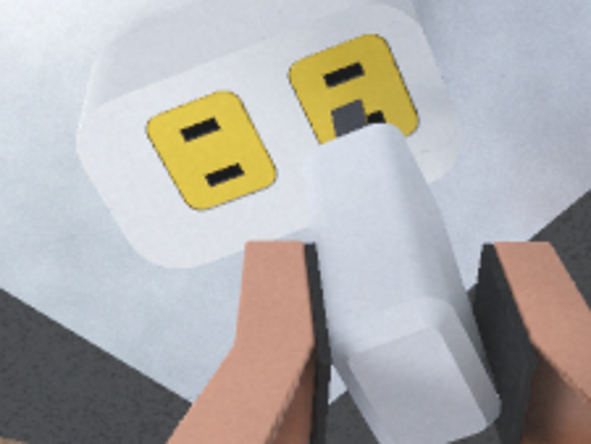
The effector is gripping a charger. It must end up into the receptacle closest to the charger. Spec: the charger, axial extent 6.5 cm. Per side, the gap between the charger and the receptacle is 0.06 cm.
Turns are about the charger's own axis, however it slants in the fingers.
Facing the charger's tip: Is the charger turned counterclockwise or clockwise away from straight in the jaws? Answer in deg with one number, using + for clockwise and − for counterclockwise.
27
